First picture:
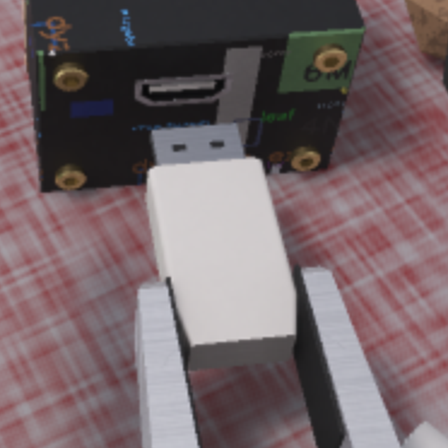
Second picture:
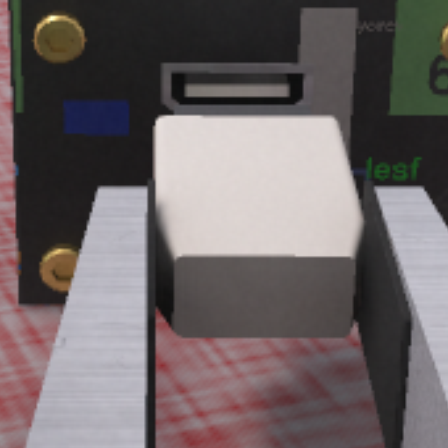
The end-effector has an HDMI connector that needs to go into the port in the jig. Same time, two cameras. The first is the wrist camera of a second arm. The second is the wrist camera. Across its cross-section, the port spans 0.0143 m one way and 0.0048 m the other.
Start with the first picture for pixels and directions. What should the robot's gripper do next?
It's lined up and straight, so guide it straight in.
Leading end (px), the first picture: (192, 134)
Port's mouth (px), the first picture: (183, 90)
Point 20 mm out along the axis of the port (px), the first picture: (203, 186)
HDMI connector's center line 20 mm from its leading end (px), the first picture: (215, 236)
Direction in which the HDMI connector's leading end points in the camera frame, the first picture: [-0.12, -0.73, 0.67]
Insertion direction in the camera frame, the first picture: [-0.11, -0.74, 0.67]
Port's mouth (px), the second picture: (237, 93)
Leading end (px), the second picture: (241, 124)
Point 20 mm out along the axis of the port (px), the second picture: (244, 163)
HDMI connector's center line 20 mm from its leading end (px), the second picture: (251, 202)
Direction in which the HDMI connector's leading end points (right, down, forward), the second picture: [0.01, -0.44, 0.90]
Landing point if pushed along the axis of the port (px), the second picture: (237, 93)
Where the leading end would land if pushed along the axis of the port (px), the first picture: (183, 90)
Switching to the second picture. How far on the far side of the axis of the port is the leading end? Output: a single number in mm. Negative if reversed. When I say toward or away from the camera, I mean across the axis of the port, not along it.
0
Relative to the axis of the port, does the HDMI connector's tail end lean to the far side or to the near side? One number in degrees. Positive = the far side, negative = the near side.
0
